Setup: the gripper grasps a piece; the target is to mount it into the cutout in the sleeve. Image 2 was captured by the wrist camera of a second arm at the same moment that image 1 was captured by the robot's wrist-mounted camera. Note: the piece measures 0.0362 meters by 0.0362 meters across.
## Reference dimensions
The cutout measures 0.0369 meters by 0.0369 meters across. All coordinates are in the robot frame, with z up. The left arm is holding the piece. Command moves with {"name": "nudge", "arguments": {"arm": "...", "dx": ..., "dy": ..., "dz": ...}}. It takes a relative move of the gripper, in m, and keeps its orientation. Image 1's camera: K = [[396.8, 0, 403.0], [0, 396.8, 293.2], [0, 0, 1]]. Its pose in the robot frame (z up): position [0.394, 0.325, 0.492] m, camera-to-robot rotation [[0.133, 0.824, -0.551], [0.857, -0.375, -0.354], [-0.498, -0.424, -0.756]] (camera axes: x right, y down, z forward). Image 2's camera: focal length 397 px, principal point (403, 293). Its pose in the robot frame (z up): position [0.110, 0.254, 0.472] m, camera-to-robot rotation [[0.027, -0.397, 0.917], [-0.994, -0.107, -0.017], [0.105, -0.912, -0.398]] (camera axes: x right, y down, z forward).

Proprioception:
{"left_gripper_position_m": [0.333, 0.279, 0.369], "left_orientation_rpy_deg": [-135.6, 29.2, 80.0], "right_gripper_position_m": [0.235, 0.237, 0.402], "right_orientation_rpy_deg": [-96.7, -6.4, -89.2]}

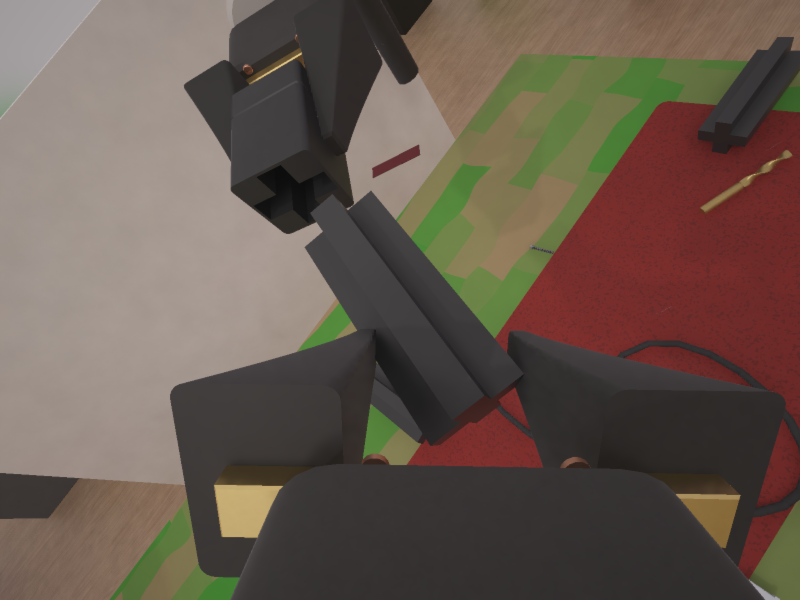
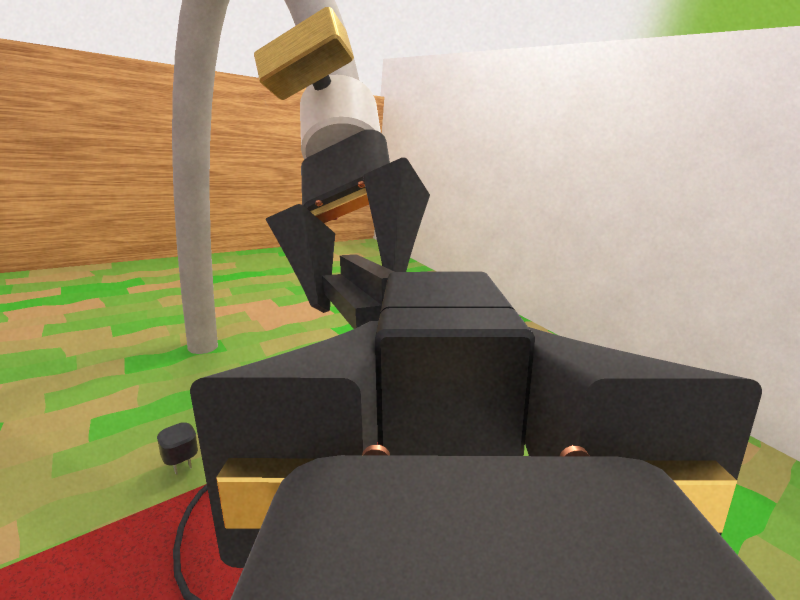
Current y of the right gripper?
0.237
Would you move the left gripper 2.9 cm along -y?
{"name": "nudge", "arguments": {"arm": "left", "dx": 0.000, "dy": -0.029, "dz": 0.000}}
